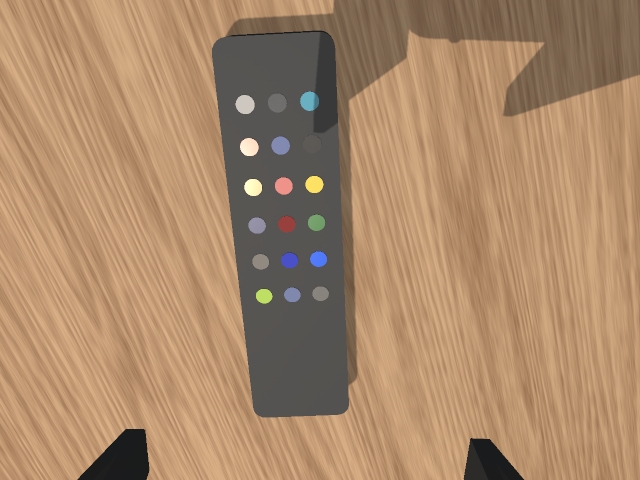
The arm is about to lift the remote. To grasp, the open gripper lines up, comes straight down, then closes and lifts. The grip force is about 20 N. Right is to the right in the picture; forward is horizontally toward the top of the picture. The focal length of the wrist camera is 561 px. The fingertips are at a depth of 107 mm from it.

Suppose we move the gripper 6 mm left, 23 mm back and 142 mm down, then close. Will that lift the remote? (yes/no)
yes

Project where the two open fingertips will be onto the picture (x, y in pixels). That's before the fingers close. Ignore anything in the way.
[232, 258] and [370, 262]

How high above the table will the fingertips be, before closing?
4 mm

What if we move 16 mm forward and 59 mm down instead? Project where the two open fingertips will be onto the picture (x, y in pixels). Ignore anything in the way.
[202, 252] and [421, 258]

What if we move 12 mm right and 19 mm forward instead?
[204, 363] and [547, 373]
